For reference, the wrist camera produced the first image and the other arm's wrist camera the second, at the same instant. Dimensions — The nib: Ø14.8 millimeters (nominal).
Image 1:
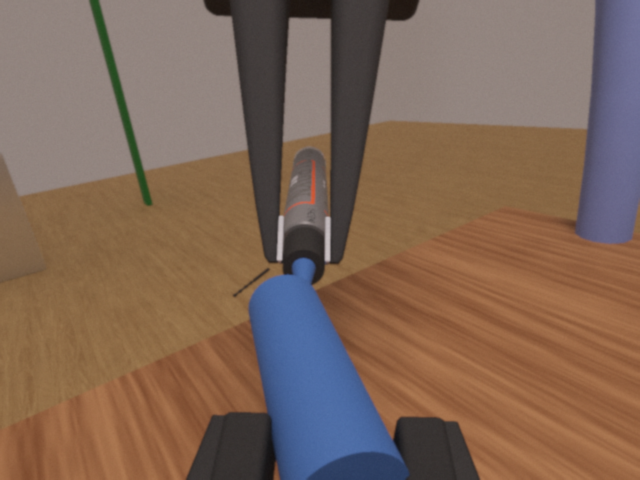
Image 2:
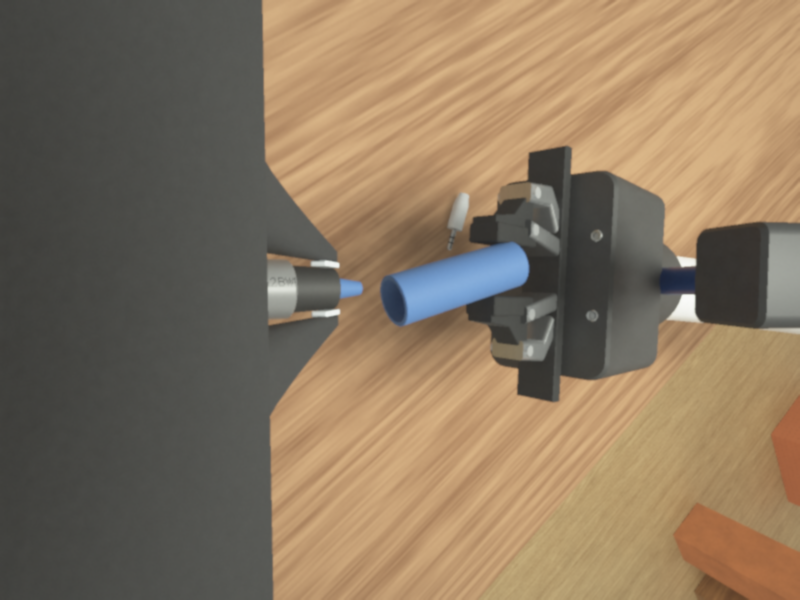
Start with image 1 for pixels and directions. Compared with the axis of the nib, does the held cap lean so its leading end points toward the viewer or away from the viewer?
away
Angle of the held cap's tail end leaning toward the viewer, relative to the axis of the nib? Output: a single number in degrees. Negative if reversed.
6
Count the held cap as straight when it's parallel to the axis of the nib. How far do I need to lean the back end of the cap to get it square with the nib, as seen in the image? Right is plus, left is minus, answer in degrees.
-14°
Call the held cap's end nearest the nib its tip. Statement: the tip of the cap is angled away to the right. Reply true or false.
false
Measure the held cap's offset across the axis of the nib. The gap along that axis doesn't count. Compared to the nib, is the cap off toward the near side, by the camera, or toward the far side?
Toward the near side, 1.3 mm.
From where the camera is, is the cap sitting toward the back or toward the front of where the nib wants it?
front
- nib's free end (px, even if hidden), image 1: (302, 286)
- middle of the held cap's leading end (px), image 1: (283, 305)
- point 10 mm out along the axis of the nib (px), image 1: (301, 306)
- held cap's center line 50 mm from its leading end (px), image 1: (341, 472)
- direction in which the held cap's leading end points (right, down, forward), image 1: [-0.25, -0.36, 0.90]
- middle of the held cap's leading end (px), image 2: (392, 301)
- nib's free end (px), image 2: (359, 288)
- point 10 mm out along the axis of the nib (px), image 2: (384, 288)
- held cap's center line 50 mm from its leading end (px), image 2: (502, 266)
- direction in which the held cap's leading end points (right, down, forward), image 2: [-0.85, 0.27, -0.46]
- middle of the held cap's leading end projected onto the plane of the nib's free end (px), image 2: (361, 302)
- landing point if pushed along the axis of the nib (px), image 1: (286, 280)
